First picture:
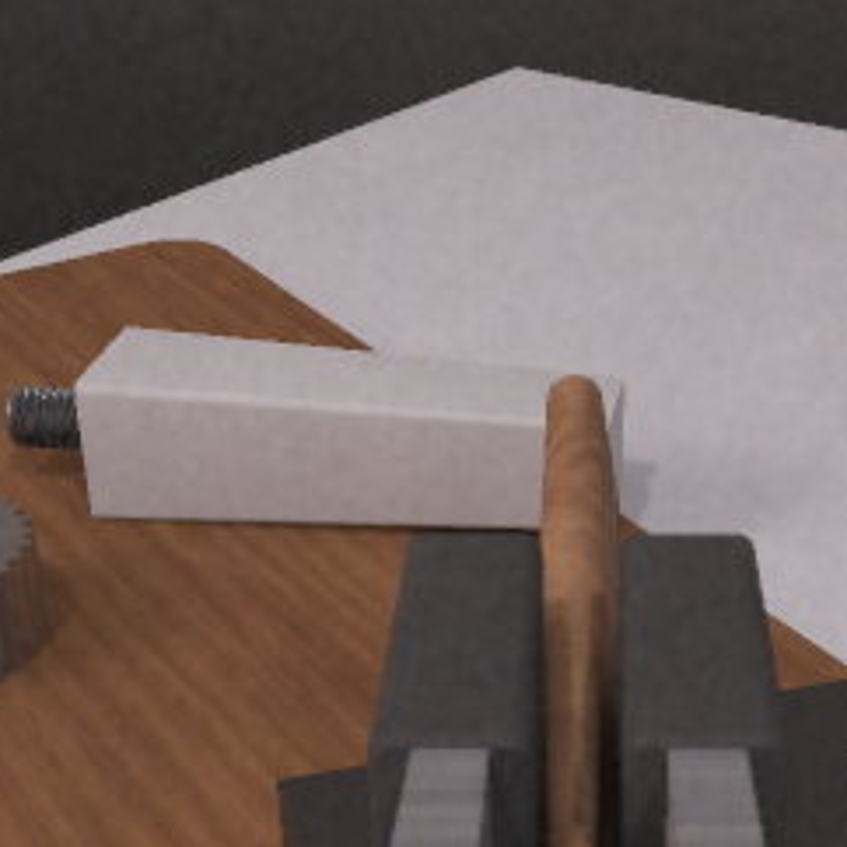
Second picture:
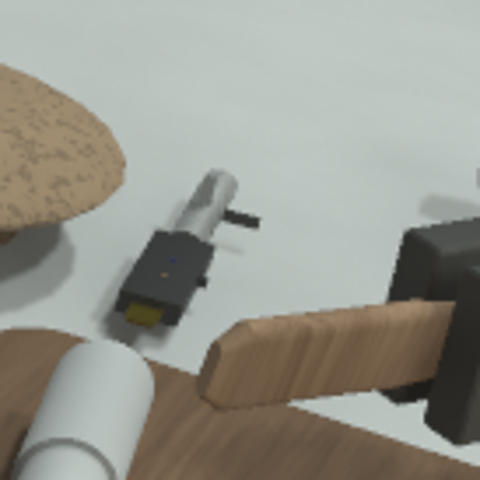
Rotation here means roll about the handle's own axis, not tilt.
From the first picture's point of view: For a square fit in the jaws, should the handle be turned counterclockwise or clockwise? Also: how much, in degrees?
8° clockwise
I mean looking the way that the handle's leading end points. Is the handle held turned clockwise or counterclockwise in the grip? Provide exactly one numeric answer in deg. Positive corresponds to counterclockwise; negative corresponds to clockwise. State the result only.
8
